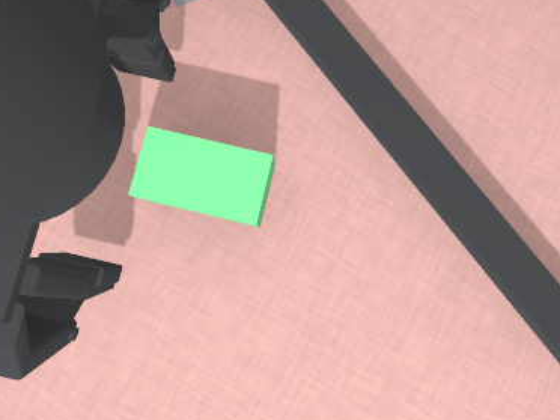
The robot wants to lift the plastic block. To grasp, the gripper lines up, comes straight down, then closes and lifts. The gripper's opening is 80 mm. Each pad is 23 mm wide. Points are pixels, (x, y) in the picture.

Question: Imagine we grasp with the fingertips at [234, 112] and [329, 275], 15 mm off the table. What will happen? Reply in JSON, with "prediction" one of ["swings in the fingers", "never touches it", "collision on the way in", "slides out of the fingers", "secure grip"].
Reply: {"prediction": "slides out of the fingers"}
